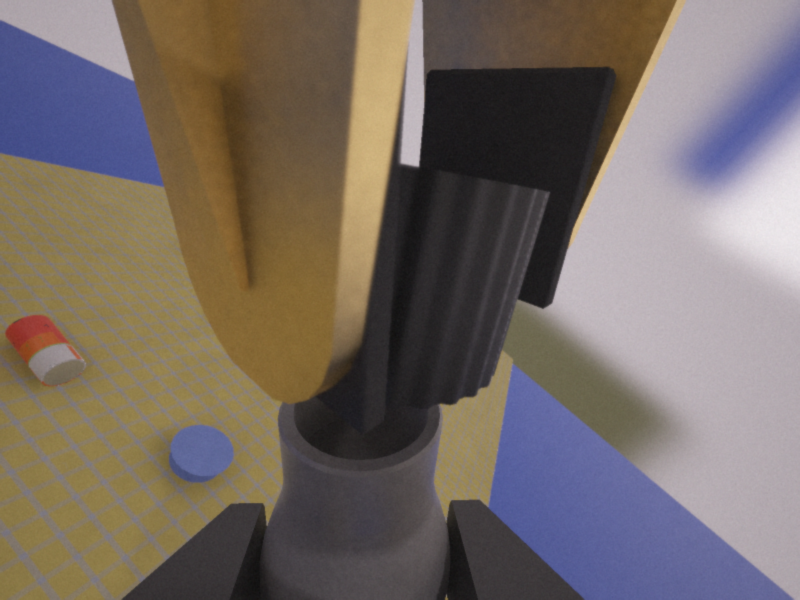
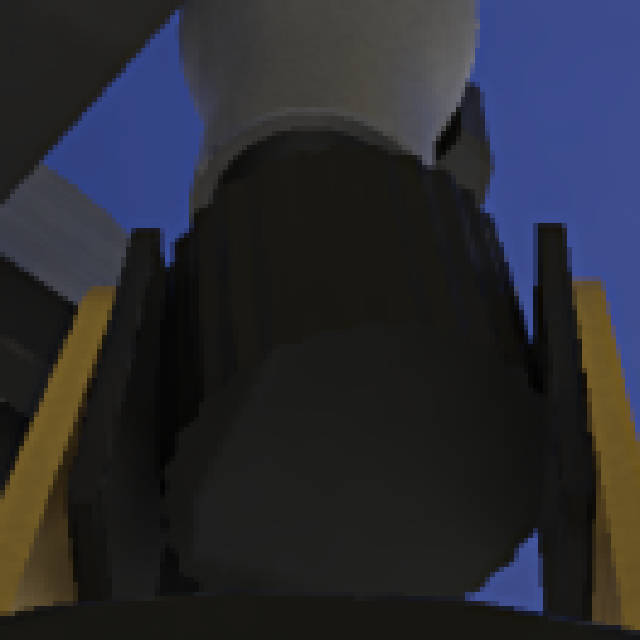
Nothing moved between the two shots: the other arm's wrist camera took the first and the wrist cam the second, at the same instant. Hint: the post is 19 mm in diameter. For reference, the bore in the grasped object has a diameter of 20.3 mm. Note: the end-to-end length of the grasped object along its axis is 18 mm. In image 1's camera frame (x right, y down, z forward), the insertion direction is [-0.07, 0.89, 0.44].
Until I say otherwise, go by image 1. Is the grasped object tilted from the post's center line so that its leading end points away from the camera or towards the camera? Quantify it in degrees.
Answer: Towards, 6°

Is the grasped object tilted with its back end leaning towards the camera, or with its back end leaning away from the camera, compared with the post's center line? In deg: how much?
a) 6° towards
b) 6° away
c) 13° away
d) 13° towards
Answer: b

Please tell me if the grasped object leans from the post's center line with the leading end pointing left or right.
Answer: Left

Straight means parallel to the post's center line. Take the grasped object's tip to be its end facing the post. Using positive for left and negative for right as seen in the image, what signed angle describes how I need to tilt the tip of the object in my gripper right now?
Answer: -6°

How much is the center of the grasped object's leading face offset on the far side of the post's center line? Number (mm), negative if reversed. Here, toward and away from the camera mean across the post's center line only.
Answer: 1

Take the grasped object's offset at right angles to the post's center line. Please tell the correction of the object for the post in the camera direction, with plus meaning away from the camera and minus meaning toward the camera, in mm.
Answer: -1 mm
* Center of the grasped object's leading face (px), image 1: [381, 338]
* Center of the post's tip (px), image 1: [362, 406]
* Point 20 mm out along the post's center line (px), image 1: [367, 240]
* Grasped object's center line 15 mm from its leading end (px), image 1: [405, 198]
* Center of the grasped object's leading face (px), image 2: [334, 292]
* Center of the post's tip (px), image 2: [311, 213]
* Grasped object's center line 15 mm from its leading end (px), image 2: [358, 448]
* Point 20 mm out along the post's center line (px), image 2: [294, 404]
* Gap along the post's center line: 9 mm
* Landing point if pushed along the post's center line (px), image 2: [339, 217]
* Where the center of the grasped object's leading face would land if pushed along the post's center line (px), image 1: [377, 399]

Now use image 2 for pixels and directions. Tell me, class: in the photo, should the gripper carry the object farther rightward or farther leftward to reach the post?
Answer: It should carry it farther leftward.

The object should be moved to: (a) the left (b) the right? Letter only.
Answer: a
